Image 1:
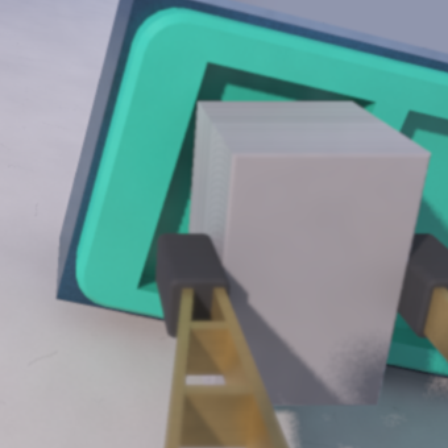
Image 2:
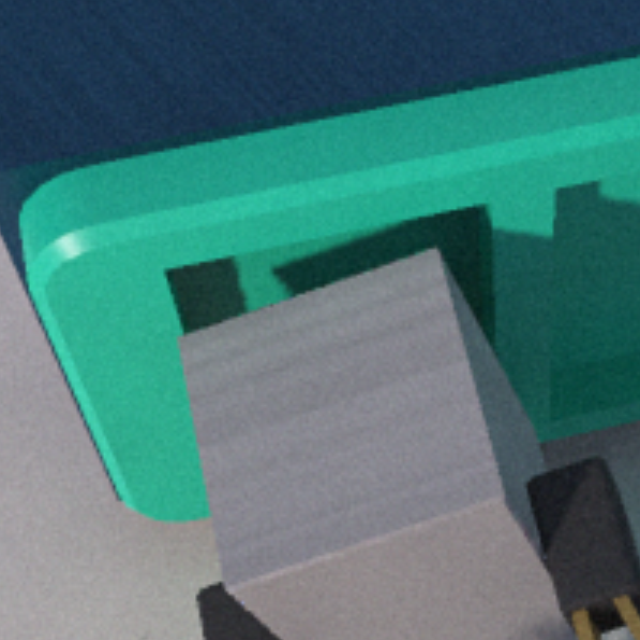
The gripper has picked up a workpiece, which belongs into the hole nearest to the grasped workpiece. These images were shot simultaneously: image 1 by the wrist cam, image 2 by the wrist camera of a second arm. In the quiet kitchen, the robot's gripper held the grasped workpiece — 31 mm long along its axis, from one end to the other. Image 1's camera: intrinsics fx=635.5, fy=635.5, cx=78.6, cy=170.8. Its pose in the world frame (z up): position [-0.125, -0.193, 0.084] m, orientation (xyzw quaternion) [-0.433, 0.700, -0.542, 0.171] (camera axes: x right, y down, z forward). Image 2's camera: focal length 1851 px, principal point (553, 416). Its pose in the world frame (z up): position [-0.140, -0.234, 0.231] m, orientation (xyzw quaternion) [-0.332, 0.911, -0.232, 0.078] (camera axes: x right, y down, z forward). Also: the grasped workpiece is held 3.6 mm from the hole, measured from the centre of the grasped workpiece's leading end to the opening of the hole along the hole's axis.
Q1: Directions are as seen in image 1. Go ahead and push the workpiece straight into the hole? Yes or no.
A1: No. Twist the workpiece 13° clockwise, as seen from its rear end. Then push it straight in.
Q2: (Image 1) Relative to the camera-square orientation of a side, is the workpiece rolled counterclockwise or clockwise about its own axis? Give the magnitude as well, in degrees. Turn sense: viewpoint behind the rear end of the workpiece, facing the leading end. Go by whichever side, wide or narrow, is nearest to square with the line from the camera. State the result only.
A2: Clockwise, 34°
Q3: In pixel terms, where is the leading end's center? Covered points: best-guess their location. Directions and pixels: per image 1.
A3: (261, 211)
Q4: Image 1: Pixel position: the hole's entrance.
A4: (249, 201)
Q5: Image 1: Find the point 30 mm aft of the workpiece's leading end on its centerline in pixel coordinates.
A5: (310, 288)
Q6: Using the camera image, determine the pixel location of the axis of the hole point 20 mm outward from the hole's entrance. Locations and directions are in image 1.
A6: (276, 245)
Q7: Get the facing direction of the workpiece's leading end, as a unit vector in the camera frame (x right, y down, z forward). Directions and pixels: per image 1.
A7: [0.00, -0.36, 0.93]
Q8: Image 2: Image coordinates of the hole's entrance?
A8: (350, 361)
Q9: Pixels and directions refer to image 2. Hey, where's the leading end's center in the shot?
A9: (371, 385)
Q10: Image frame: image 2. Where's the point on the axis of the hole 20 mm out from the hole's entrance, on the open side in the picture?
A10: (385, 508)
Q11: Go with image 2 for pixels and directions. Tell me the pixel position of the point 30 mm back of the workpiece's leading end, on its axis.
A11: (427, 614)
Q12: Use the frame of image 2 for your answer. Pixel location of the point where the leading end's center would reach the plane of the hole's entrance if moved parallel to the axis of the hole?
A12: (365, 359)
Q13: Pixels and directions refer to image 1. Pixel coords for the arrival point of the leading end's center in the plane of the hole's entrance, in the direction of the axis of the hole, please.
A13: (256, 204)
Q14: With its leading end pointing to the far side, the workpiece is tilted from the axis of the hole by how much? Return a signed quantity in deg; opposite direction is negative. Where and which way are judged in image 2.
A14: 0
